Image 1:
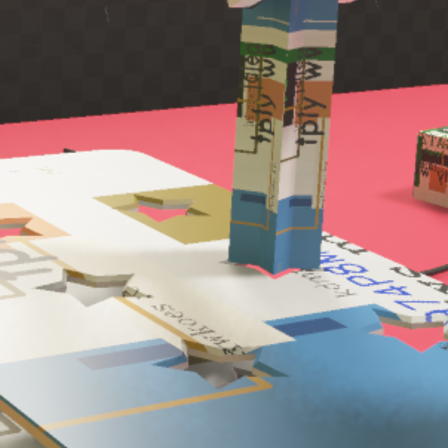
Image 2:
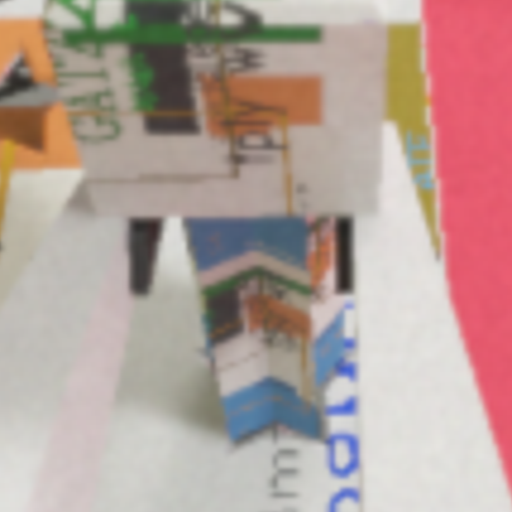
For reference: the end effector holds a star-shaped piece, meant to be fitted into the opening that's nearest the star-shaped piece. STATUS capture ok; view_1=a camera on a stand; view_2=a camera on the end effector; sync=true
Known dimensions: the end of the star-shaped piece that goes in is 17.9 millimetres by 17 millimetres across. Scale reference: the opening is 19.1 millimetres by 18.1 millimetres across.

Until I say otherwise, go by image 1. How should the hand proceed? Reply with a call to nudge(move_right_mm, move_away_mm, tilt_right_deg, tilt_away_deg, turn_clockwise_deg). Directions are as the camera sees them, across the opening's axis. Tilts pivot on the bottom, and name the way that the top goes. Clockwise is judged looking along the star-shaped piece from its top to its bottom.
nudge(0.1, 0.3, 0, 0, -1)
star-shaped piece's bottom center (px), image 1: [273, 261]
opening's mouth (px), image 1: [274, 261]
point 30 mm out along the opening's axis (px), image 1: [283, 113]
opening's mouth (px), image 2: [277, 376]
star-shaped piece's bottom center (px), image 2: [275, 377]
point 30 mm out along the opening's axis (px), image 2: [267, 274]
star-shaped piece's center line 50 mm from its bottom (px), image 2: [255, 188]
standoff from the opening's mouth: 0.2 mm
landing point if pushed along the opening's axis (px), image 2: [275, 378]
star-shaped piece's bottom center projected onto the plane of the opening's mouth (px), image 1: [273, 261]
